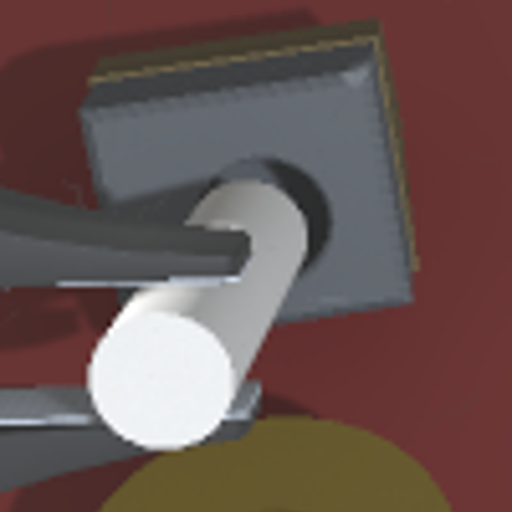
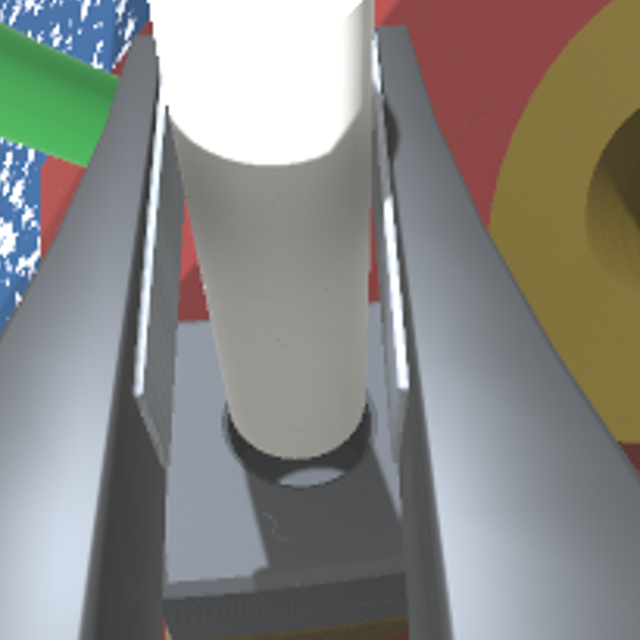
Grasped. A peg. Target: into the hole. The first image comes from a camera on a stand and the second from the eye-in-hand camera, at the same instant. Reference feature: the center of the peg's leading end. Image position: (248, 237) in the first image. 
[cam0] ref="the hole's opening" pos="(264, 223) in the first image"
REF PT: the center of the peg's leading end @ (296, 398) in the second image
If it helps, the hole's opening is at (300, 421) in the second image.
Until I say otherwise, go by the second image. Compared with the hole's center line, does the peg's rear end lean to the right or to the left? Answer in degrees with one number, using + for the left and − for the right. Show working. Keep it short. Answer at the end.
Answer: Leading end at (296, 398)
50 mm back along its center line: (275, 156)
If it were straight, that would be at (299, 125)
The difference has a component of 23.1 px to the left
At about 11.71 px/mm, that's 23.1 / 11.71 = 2.0 mm
Its rear end leans asin(2.0 / 50) = 2° that way, so its leading end points to the right
So: 2

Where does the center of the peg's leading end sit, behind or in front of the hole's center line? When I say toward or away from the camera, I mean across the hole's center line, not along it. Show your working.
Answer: The second image: leading end at (296, 398), hole at (300, 421)
The first image: leading end at (248, 237), hole at (264, 223)
Let g be the gap along the axis, d the offset away from the second image's camera, and s the offset to the right in the second image
s ≈ -0.4 mm
In the second image it looks 2.9 mm out along the axis: 0.46 g + 0.89 d = 2.9
In the first image it looks -1.6 mm across the axis (right is positive): 0.97 d + 0.24 s = -1.6
Solving: g = 9.3 mm, d = -1.6 mm
So: In front

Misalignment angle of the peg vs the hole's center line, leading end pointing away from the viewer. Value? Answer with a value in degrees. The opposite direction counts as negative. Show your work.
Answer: If it were straight, the peg would be seen about 29° from end-on
It's seen about 25° from end-on
Its rear end leans 29 - 25 = 4° toward the viewer, so its leading end points away from the viewer
So: 4
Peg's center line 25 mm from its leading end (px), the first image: (222, 280)
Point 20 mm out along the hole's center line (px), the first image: (255, 261)
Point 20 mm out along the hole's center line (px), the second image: (301, 343)
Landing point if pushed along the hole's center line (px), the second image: (296, 432)
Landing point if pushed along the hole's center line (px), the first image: (252, 220)

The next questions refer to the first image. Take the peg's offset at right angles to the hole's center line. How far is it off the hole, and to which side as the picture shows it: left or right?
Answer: 1.6 mm to the left

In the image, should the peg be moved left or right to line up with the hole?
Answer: Right

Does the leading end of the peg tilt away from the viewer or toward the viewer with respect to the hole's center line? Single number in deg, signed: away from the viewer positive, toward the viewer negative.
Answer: 1
